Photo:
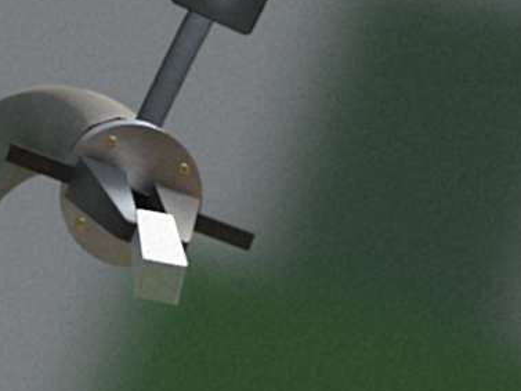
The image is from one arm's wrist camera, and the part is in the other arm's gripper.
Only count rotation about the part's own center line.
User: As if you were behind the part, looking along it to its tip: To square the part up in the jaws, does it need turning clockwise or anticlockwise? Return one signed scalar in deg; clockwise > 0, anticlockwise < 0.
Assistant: -9.9

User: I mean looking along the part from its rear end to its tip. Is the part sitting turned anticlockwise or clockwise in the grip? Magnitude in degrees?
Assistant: Clockwise, 9.9°

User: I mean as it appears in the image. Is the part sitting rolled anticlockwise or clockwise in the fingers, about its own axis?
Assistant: Anticlockwise

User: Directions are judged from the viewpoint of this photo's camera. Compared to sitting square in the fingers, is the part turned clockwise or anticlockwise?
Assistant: Anticlockwise
